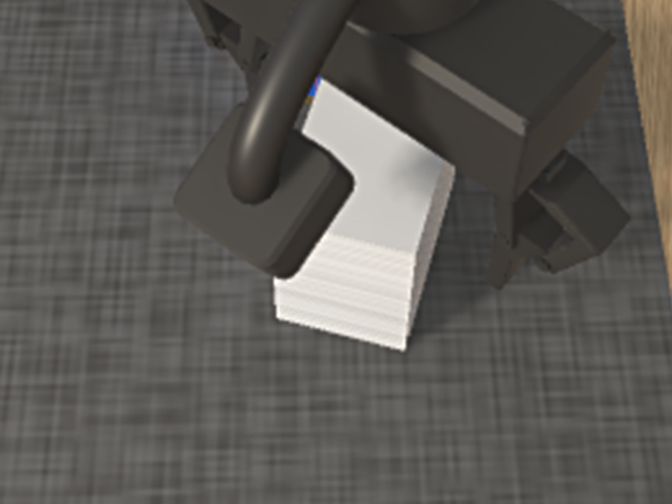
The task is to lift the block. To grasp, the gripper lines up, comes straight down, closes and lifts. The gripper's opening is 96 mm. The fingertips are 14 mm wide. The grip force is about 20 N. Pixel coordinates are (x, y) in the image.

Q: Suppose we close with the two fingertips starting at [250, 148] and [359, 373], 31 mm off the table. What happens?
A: It slips out as the fingers close.
